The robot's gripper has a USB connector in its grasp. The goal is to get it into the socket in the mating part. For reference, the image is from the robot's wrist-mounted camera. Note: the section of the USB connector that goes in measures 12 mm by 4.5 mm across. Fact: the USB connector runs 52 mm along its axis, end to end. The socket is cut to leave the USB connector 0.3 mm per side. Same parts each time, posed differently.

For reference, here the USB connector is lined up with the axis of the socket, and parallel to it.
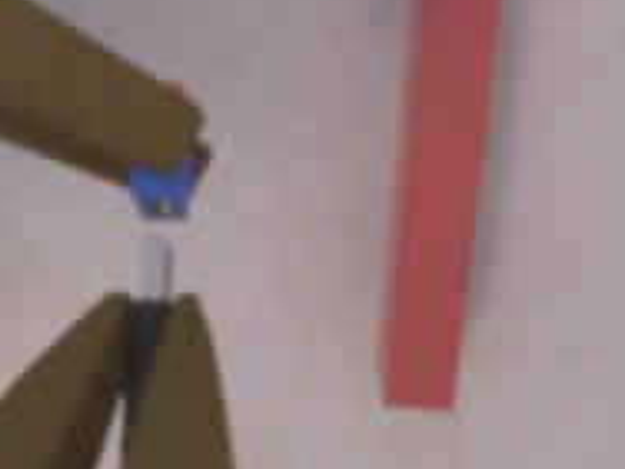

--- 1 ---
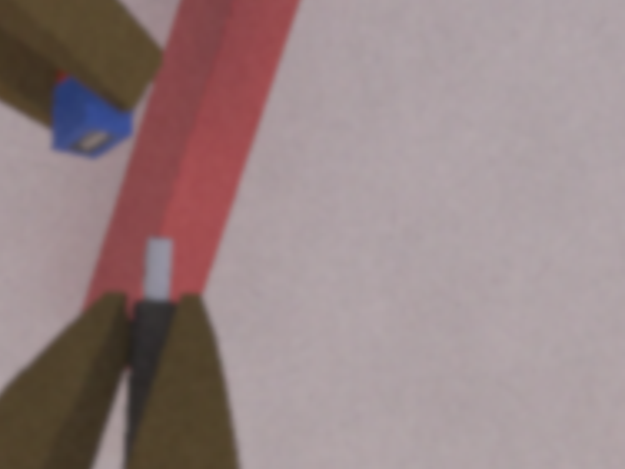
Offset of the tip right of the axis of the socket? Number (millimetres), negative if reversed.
14
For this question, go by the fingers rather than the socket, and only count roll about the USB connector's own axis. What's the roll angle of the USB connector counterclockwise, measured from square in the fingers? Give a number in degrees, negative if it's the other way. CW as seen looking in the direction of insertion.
-11
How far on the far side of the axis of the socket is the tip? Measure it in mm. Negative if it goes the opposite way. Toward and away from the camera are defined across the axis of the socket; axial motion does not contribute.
6

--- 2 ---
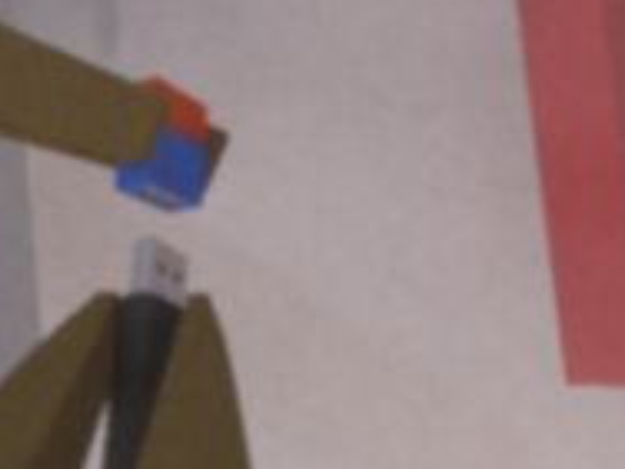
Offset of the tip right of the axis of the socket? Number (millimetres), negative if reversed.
1
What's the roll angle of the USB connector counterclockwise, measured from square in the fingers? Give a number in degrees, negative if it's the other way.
30
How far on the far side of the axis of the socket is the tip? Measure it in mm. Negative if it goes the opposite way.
-4

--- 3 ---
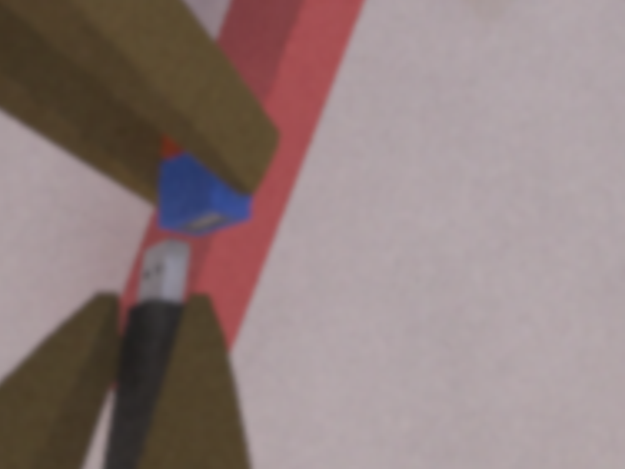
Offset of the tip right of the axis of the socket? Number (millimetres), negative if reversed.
-7
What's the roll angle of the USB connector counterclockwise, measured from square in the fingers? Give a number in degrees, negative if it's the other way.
-31

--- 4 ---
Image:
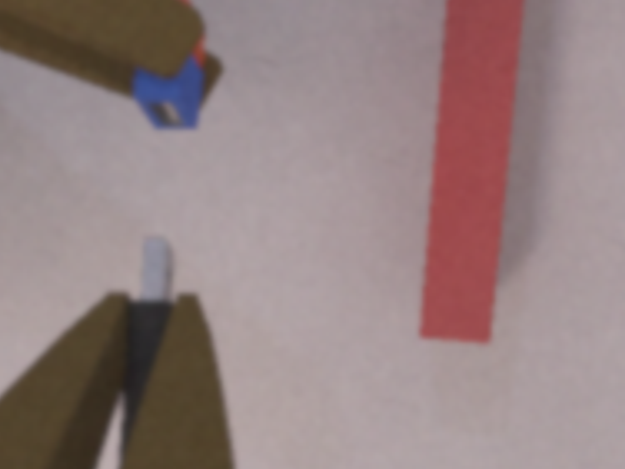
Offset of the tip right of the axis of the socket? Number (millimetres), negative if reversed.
1
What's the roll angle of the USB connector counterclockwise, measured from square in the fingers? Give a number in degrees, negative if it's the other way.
0
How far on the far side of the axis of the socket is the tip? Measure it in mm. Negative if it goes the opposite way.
-5

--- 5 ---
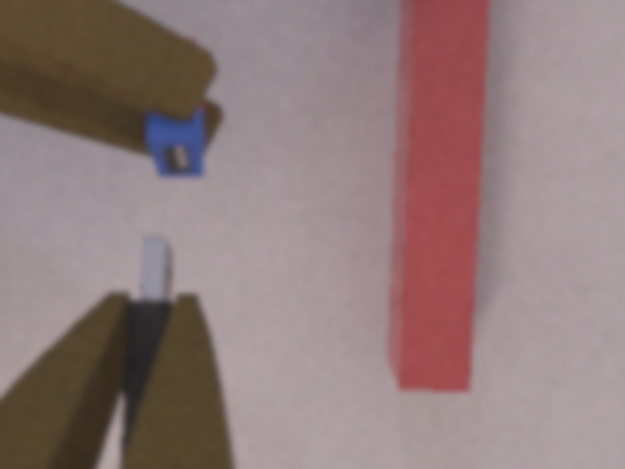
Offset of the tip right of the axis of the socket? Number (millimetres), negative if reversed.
-3
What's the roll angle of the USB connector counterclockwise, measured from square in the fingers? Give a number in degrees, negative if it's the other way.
0
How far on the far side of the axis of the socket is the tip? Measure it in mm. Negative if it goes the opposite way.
2

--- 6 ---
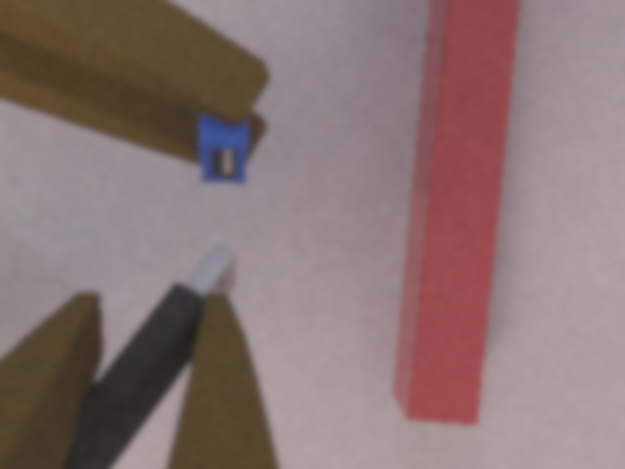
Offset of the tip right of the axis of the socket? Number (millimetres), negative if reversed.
2
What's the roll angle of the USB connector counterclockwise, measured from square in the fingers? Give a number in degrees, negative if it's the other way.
-3
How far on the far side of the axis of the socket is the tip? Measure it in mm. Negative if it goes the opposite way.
2

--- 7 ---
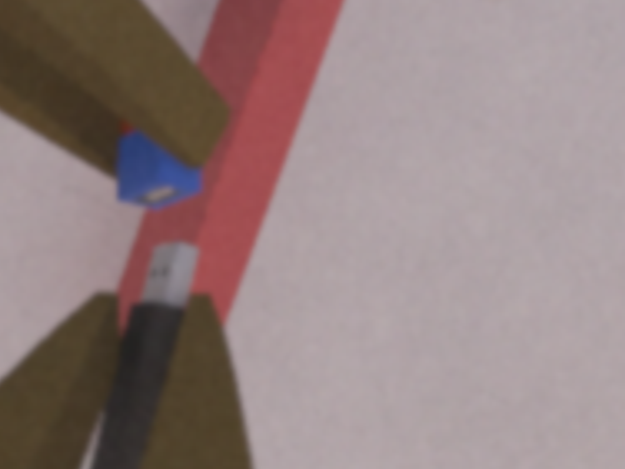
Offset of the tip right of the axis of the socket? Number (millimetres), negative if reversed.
4
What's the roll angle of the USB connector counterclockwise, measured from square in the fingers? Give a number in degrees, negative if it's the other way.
-31
